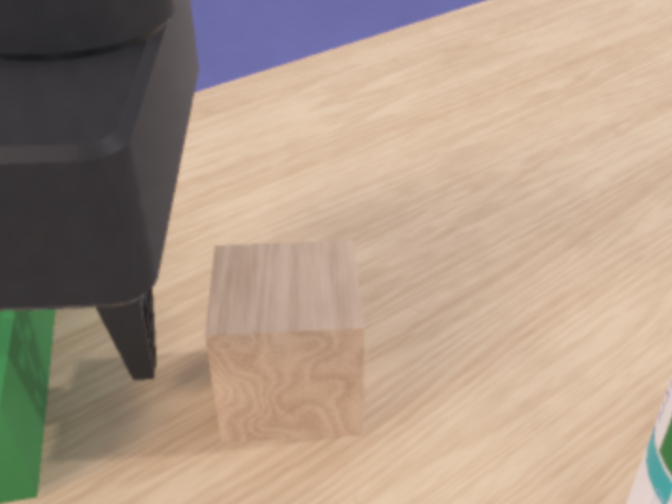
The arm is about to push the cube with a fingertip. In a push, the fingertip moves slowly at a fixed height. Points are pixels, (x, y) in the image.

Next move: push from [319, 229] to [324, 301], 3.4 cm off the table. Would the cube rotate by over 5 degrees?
Yes
